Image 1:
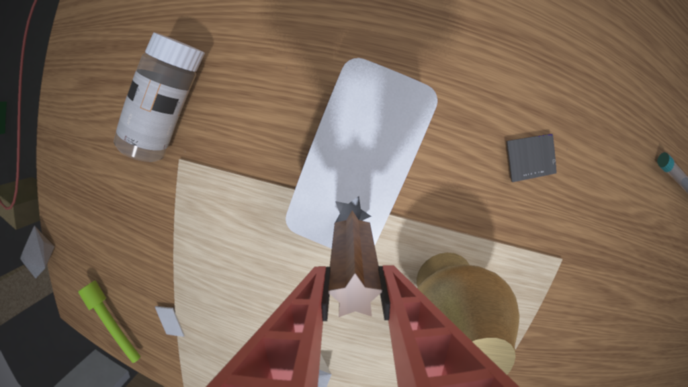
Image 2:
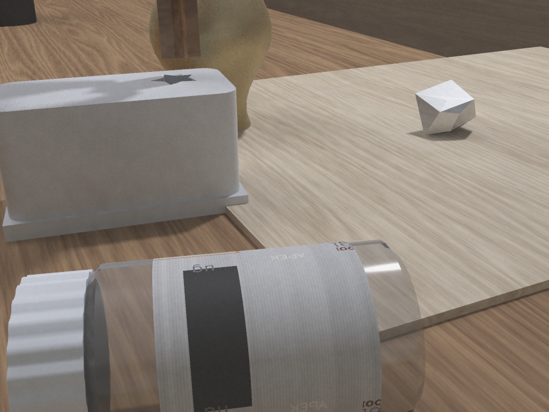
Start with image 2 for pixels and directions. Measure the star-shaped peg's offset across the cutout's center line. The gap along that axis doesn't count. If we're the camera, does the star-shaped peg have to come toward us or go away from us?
toward us
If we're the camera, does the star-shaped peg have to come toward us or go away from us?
toward us
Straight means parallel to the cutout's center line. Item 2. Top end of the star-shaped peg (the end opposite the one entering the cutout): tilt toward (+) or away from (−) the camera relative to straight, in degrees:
-6°
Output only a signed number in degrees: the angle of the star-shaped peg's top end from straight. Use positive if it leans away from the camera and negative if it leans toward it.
6
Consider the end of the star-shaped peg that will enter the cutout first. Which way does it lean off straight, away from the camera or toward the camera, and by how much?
Toward the camera, 6°
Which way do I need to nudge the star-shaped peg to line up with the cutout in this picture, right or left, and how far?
Left, 2 mm
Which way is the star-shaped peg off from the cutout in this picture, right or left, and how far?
Right, 2 mm
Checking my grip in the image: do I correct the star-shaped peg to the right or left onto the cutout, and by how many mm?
Left, 2 mm
